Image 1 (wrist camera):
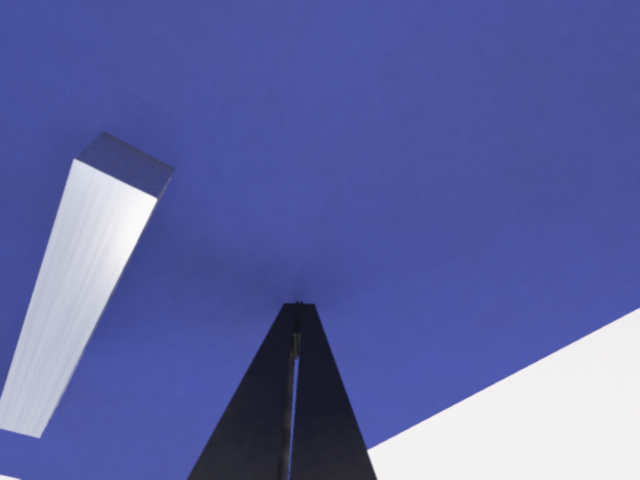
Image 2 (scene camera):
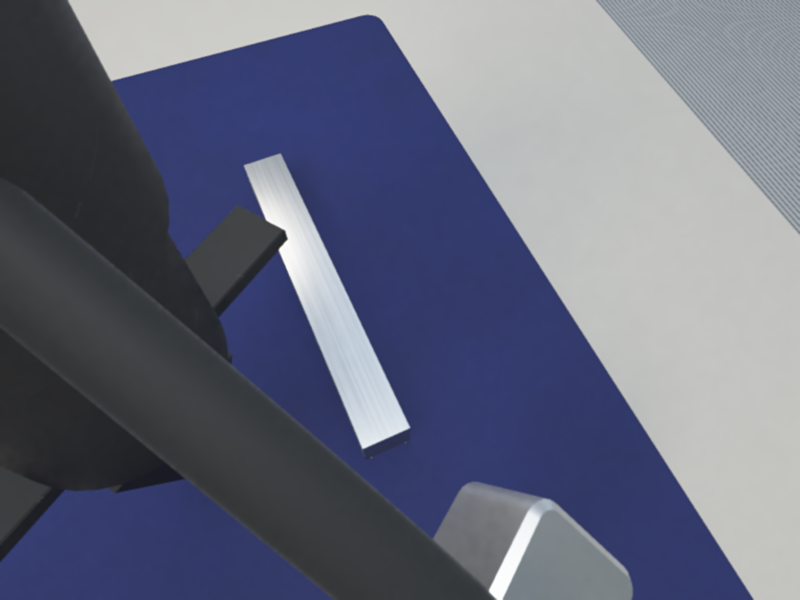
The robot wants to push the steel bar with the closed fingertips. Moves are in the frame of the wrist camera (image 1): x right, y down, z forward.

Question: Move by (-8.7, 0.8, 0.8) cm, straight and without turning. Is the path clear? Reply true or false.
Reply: false
